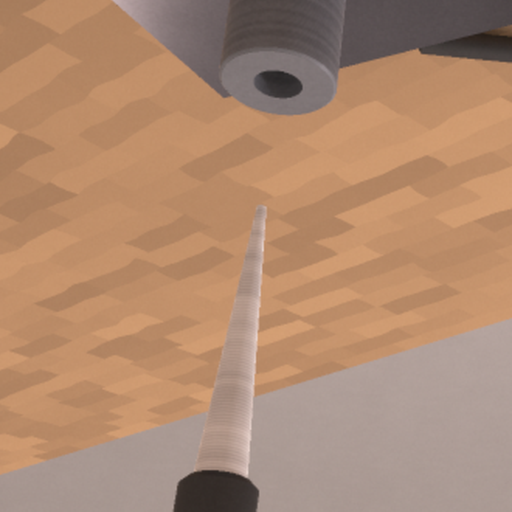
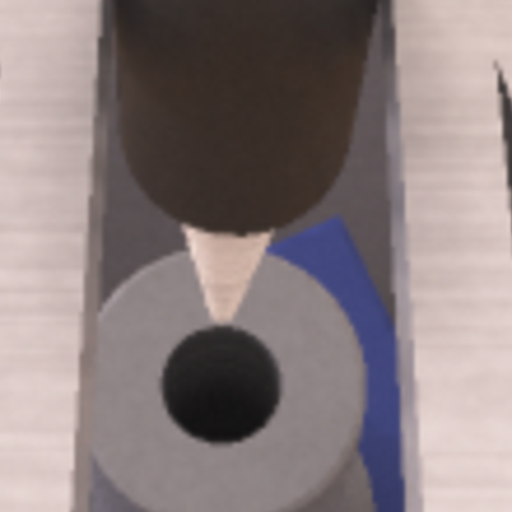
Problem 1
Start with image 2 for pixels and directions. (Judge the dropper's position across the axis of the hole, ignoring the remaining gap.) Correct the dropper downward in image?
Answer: No
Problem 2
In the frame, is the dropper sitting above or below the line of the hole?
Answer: Below
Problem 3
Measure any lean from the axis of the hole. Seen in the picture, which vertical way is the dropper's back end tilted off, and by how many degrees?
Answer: Down, 3°
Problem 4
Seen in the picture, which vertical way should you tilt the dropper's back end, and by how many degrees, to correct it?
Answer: Up, 3°
